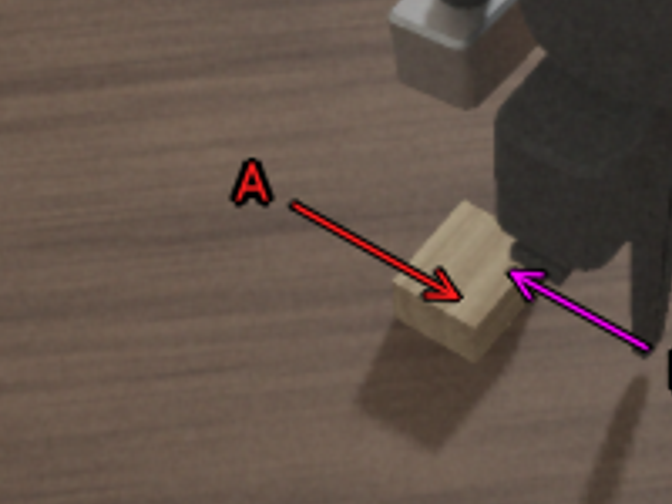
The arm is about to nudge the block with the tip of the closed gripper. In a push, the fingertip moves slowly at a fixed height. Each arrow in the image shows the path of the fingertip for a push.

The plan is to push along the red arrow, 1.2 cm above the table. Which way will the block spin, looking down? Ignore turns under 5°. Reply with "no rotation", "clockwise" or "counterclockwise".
counterclockwise
